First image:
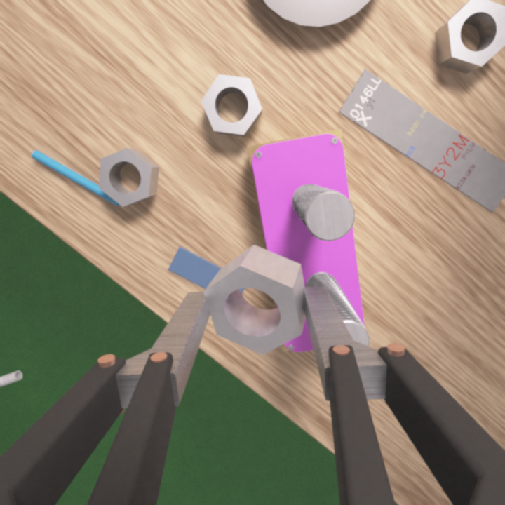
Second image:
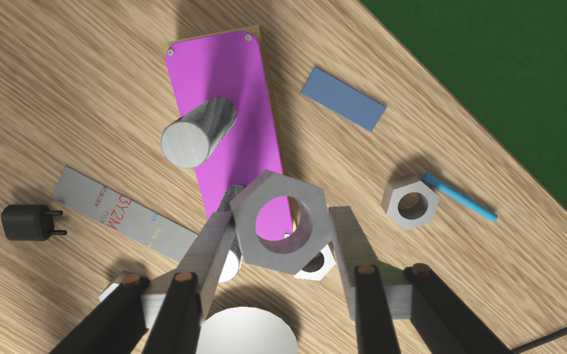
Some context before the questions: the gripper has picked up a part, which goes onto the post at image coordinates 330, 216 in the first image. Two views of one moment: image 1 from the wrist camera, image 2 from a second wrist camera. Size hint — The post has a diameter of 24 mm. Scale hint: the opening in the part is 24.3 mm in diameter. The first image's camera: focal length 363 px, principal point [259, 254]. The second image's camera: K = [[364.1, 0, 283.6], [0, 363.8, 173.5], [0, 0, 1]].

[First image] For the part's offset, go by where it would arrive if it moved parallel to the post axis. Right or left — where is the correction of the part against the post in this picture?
Right

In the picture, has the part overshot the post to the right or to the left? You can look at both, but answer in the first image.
It has overshot to the left.

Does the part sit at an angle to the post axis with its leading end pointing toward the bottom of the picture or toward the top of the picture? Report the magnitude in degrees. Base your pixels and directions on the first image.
up, 13°

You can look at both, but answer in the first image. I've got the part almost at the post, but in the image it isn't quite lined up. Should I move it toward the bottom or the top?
top

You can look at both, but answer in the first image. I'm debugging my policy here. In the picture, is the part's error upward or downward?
Downward

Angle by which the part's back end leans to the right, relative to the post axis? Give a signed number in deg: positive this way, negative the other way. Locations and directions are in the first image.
-14

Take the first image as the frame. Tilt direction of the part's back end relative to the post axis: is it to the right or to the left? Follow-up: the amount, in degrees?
left, 14°
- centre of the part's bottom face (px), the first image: [263, 287]
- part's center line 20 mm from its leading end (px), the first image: [252, 312]
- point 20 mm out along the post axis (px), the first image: [338, 223]
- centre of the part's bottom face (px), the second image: [275, 215]
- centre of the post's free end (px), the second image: [217, 264]
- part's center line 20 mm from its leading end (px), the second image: [284, 225]
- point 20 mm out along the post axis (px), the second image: [209, 288]
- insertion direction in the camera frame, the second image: [0.02, -0.32, 0.95]
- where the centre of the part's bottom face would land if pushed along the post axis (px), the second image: [275, 208]
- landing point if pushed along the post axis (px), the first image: [264, 282]

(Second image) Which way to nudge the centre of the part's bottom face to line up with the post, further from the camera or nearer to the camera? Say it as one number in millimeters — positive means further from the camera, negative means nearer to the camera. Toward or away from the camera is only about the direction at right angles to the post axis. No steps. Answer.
38.5

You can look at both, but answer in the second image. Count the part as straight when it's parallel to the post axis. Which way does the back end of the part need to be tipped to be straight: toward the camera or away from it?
The back end needs to be tipped away from the camera.

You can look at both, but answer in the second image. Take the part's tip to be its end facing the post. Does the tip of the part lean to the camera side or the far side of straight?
It leans to the far side, by 16°.
